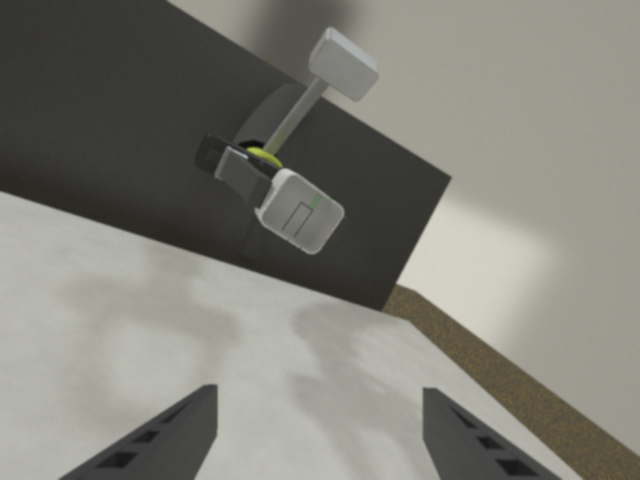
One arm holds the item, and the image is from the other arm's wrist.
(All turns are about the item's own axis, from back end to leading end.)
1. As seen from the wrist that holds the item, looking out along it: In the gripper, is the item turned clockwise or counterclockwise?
counterclockwise
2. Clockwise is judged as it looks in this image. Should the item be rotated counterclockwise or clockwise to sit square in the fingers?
counterclockwise
